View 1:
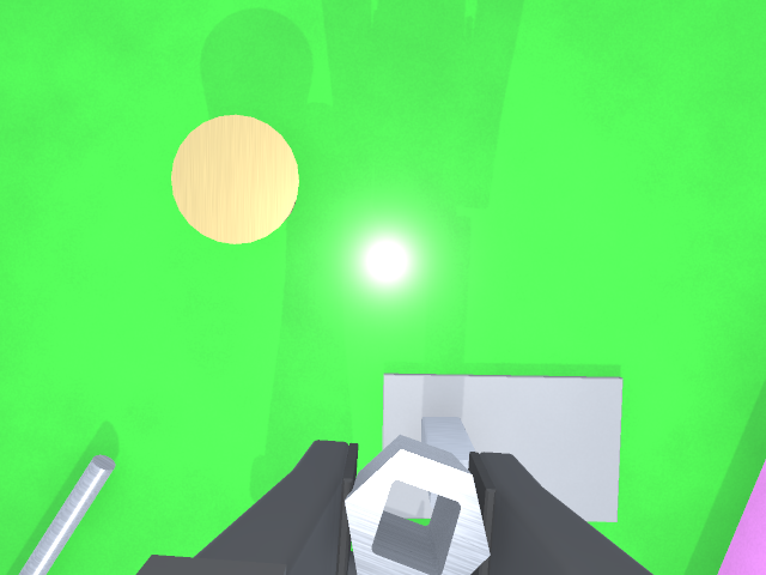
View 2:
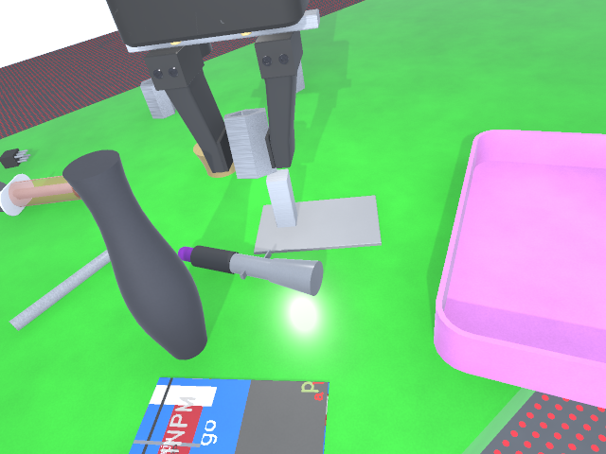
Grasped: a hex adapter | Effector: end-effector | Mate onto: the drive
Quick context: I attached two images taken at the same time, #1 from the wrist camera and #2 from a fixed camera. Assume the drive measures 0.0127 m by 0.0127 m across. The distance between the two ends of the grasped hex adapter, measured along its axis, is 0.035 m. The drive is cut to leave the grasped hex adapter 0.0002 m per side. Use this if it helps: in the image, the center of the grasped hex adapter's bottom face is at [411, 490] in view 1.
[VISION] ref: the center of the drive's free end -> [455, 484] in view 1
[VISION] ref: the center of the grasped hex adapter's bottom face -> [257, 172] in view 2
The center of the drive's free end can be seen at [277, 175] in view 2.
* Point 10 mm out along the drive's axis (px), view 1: [461, 503]
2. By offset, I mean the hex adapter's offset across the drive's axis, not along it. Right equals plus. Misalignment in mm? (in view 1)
-11.3 mm
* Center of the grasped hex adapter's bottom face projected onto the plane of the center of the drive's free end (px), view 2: [258, 177]
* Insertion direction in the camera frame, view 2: [0.15, 0.76, 0.63]
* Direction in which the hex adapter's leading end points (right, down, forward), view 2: [0.16, 0.90, 0.41]
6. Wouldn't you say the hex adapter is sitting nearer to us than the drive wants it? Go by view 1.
Yes
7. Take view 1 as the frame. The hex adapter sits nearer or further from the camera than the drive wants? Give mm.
Nearer, 2.5 mm.
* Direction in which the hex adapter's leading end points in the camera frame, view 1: [0.03, 0.21, 0.98]
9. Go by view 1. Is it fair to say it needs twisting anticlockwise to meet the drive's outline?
Yes
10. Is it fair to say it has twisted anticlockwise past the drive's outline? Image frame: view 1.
No
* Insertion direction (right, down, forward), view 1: [0.01, -0.05, 1.00]
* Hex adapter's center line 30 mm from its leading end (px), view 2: [246, 122]
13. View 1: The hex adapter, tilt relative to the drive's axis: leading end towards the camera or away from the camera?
Away
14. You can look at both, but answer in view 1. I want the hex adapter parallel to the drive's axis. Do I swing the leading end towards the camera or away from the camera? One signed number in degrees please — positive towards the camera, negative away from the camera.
15
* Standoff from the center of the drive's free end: 3.8 mm
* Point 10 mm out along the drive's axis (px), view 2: [274, 161]
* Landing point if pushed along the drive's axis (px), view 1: [410, 483]
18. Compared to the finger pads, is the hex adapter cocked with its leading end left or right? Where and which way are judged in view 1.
Right
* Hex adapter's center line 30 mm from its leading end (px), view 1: [415, 520]
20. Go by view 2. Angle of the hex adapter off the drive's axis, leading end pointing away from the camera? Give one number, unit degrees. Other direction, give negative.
-15
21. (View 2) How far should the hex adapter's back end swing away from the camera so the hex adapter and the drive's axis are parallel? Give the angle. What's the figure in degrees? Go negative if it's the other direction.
-15
